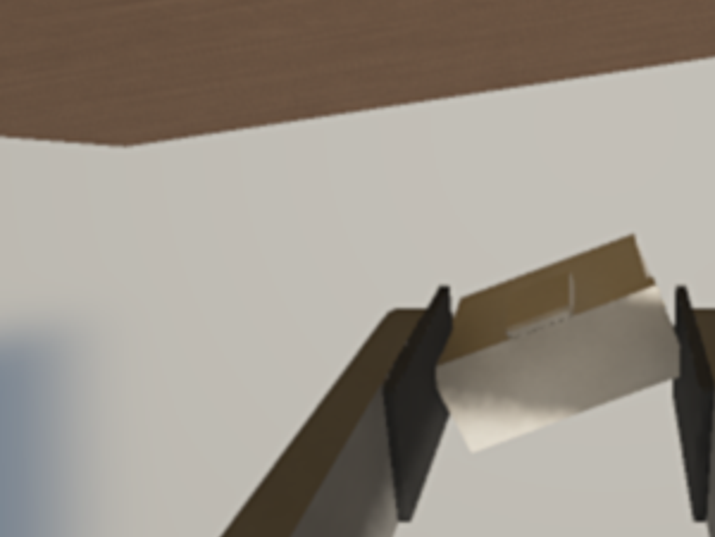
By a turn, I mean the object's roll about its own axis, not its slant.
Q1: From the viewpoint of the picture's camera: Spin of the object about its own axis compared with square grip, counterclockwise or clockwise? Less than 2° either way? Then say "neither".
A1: Counterclockwise
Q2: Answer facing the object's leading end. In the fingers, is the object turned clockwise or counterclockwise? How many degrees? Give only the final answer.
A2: Clockwise, 20°
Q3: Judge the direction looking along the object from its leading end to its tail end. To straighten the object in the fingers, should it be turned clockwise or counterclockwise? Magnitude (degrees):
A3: Counterclockwise, 20°
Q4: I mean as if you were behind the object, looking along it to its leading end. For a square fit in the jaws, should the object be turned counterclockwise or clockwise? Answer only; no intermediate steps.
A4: Clockwise
